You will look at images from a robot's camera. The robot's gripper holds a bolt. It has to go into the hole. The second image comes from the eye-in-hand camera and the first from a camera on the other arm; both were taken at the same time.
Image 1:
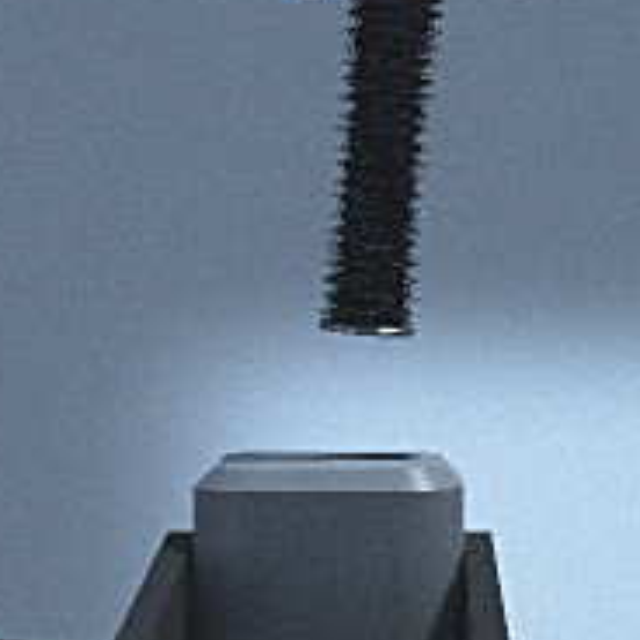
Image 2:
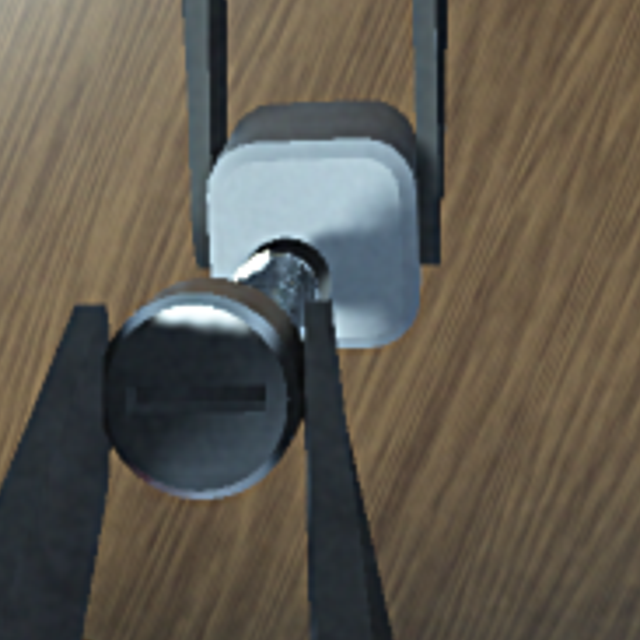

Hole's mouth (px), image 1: [366, 456]
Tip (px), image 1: [366, 331]
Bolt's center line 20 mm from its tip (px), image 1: [384, 126]
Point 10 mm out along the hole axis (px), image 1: [366, 354]
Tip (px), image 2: [277, 294]
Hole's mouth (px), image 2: [286, 281]
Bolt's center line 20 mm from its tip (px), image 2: [246, 334]
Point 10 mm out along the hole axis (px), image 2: [280, 304]
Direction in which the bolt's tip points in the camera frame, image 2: [0.13, -0.04, 0.99]
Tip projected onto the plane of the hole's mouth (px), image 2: [285, 266]
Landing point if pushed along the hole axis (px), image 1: [366, 458]
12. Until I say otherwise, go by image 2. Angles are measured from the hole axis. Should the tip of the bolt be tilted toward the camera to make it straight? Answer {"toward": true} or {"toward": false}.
{"toward": true}
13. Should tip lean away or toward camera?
toward
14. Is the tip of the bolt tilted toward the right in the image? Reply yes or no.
yes
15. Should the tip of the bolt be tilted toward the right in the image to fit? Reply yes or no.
no
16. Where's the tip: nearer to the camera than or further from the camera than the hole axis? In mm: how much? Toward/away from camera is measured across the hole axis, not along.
2 mm nearer
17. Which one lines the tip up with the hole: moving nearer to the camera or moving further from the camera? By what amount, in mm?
2 mm further
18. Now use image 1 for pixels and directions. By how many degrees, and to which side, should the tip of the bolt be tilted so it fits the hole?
5° to the right
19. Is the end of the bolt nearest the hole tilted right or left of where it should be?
left
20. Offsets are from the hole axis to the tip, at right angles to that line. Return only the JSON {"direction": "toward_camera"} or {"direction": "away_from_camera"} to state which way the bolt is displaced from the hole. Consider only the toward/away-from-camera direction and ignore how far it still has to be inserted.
{"direction": "toward_camera"}
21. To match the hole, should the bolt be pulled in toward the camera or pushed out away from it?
Pushed out
